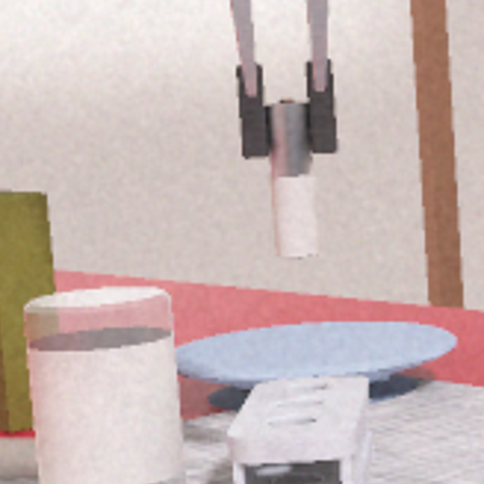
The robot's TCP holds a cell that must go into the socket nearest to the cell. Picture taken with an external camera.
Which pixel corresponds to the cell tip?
(297, 255)
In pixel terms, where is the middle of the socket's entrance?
(306, 386)
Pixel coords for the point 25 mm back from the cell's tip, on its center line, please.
(291, 180)
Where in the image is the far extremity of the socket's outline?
(306, 382)
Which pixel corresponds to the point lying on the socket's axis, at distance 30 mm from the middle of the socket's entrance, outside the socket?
(300, 297)
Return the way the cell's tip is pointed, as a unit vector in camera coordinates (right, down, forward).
[0.06, 0.99, 0.14]
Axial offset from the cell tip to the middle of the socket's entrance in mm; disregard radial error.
44 mm
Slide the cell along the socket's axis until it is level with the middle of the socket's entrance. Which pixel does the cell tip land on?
(306, 386)
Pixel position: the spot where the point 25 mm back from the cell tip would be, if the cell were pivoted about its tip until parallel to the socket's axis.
(291, 180)
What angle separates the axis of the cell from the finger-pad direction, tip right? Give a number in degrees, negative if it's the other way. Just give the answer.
0
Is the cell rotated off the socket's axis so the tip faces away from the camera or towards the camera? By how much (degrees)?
0 deg
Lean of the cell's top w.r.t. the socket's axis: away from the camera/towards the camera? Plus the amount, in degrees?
0 deg
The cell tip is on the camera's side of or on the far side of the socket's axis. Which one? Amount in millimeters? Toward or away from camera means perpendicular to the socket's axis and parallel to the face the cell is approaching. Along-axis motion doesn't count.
Can't tell exactly from this view: somewhere between 3 mm to the camera's side and 19 mm to the far side. I'd look again from closer, or from another side.
